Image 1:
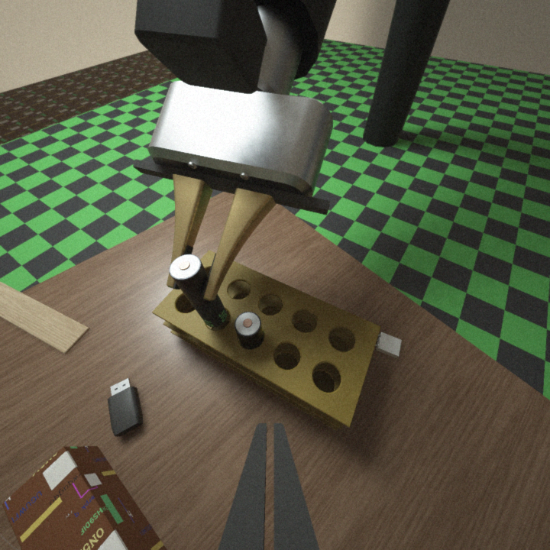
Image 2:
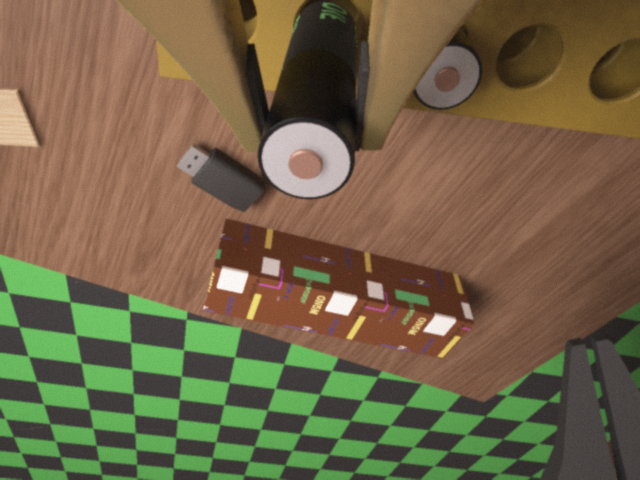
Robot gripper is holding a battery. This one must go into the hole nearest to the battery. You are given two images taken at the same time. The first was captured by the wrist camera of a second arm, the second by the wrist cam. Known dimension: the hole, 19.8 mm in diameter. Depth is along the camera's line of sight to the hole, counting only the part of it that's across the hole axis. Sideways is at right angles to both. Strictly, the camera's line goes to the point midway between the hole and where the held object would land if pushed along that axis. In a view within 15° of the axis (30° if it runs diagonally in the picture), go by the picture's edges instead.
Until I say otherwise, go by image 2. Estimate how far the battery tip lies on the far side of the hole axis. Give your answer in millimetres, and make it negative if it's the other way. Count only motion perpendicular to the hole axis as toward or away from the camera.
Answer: 0
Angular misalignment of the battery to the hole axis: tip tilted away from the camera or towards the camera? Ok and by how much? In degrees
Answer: Towards, 1°
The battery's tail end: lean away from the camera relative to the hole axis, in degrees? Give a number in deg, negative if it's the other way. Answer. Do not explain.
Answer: 1
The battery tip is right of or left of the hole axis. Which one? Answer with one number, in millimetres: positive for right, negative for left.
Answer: -1
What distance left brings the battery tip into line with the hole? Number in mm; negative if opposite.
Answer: -1
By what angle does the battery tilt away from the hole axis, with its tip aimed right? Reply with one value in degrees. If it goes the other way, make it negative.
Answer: 3
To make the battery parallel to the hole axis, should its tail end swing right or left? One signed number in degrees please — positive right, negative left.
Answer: 3
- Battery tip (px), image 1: (215, 316)
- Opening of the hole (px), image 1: (217, 318)
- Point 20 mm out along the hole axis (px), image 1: (212, 306)
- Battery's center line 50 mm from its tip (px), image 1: (193, 280)
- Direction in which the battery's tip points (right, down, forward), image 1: [0.06, 0.58, 0.81]
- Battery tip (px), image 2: (325, 34)
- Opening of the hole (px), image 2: (329, 30)
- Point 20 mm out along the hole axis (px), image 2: (329, 57)
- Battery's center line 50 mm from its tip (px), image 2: (312, 122)
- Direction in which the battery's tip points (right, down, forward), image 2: [0.06, -0.69, 0.72]
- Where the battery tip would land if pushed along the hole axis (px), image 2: (325, 31)
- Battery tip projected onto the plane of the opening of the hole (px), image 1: (216, 318)
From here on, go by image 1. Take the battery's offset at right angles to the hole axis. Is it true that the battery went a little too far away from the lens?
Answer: Yes
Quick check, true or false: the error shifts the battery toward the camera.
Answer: False
